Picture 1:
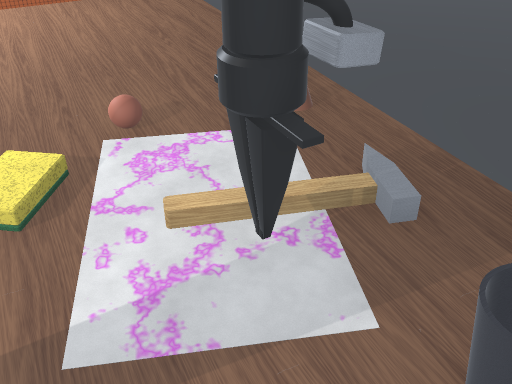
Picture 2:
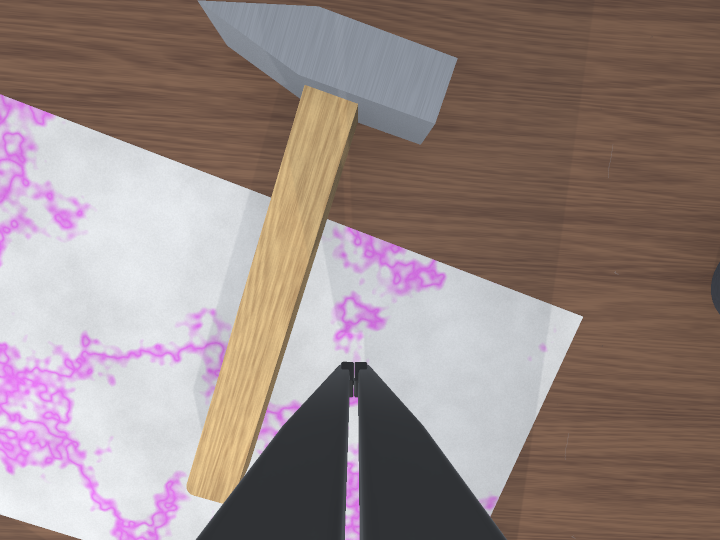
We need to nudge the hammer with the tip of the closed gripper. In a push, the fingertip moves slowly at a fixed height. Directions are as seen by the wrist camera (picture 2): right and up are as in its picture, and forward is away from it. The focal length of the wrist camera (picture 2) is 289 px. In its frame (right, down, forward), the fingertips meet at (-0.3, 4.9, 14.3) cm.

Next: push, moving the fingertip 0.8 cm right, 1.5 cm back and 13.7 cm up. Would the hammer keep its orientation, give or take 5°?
No.

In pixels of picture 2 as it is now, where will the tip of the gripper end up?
(370, 70)

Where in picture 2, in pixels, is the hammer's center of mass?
(339, 103)

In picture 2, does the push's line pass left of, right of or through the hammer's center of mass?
Right of it
